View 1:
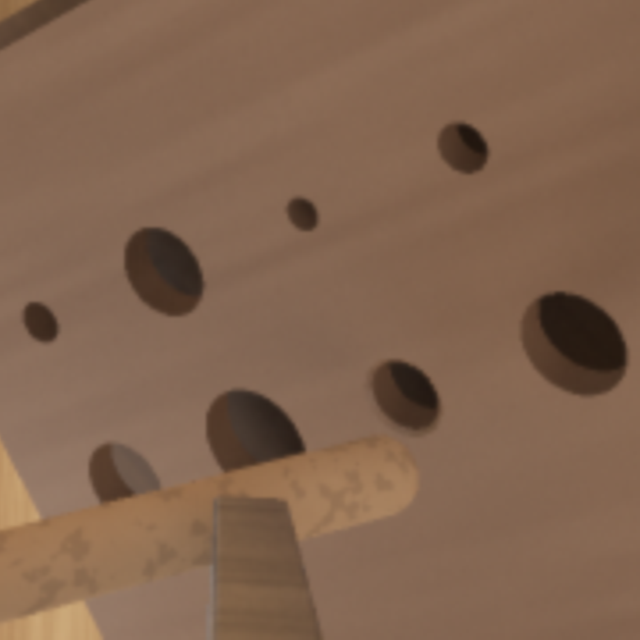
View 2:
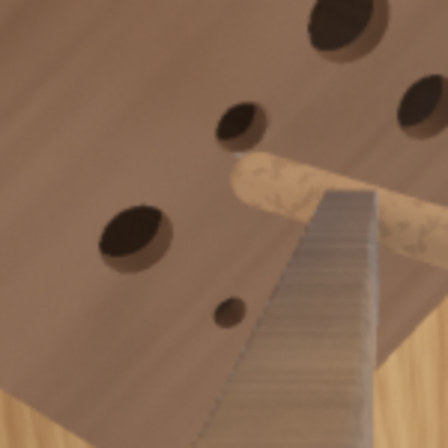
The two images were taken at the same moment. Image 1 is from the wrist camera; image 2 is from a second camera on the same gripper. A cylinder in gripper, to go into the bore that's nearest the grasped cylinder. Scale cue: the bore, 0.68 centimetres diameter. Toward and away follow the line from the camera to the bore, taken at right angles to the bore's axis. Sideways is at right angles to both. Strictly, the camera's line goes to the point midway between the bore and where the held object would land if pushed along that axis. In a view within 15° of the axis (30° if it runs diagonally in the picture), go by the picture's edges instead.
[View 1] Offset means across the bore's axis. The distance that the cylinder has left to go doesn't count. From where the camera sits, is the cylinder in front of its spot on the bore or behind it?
in front
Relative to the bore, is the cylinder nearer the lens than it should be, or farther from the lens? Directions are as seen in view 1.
Nearer
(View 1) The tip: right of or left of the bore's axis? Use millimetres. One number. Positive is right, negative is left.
4.2
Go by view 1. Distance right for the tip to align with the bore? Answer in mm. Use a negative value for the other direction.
-4.2
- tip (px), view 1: (411, 467)
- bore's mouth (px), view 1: (403, 397)
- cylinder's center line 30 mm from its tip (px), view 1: (93, 551)
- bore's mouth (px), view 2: (243, 129)
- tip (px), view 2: (236, 172)
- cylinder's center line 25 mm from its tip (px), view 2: (423, 231)
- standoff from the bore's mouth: 9.0 mm
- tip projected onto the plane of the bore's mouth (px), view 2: (207, 140)
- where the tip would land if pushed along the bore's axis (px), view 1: (452, 414)
